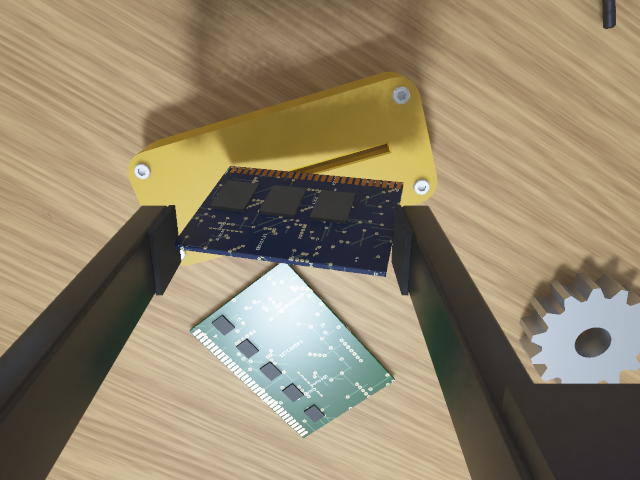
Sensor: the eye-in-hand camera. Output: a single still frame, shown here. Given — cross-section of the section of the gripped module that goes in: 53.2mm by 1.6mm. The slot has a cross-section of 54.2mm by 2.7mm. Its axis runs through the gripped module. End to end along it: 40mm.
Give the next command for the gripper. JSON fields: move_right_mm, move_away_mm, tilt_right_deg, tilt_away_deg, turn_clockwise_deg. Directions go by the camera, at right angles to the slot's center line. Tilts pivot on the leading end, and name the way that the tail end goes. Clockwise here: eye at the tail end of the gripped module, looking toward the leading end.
{"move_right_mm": -2.9, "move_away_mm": 1.2, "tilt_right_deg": 13, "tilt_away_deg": -16, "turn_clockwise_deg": -16}
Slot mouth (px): [304, 171]
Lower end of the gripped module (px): [314, 175]
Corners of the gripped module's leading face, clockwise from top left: [232, 165], [401, 181], [401, 186], [232, 170]
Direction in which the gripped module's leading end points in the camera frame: [0.23, -0.60, 0.77]
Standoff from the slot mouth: 8.3 mm
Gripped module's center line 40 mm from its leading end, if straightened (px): [313, 224]
